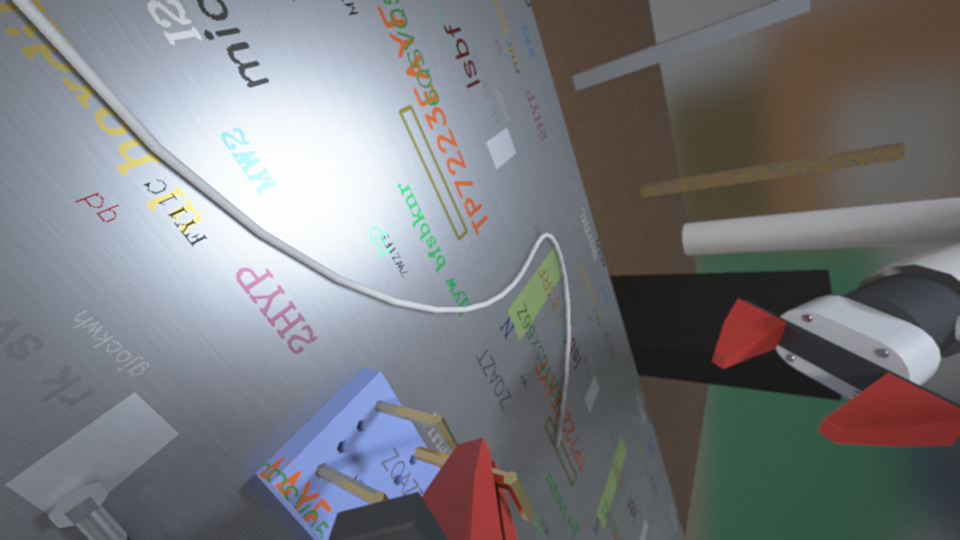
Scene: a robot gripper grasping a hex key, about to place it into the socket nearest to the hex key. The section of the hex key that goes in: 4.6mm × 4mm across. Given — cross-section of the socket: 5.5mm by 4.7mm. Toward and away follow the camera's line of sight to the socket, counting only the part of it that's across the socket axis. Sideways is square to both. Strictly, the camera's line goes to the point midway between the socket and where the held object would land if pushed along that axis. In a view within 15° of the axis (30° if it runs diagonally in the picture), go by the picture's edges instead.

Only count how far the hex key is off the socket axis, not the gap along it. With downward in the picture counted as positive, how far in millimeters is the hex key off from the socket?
+2 mm
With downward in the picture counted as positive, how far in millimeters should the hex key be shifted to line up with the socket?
-2 mm
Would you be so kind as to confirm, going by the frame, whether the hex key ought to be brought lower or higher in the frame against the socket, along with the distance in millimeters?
Higher, 2 mm
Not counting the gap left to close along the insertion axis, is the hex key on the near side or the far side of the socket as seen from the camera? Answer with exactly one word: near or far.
far
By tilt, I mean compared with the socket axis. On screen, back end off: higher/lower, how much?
Higher, 2°
